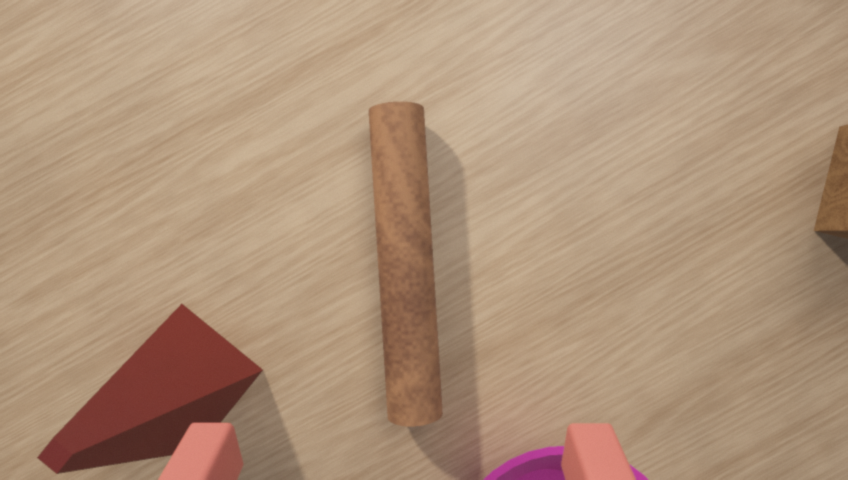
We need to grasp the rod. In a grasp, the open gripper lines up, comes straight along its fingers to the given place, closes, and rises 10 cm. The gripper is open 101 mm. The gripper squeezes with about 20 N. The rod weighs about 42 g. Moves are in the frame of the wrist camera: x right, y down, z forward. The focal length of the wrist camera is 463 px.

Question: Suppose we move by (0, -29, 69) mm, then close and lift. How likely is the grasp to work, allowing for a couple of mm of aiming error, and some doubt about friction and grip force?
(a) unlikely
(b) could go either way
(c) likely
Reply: c
